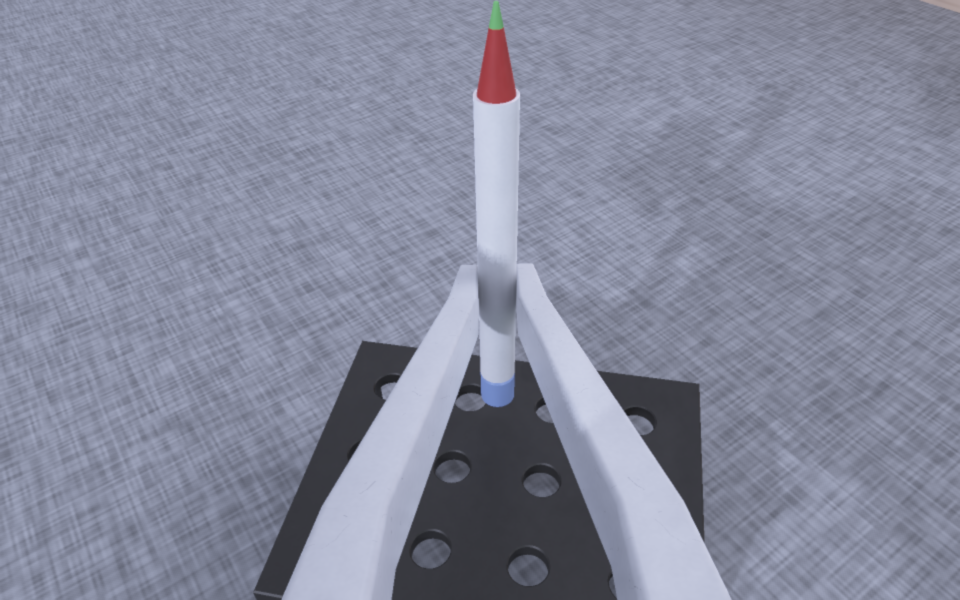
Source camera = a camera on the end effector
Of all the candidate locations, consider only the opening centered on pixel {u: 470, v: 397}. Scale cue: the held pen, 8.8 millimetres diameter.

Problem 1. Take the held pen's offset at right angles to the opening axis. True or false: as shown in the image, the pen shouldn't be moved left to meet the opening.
False

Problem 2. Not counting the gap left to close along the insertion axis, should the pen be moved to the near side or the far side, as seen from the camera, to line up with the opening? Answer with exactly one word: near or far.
far
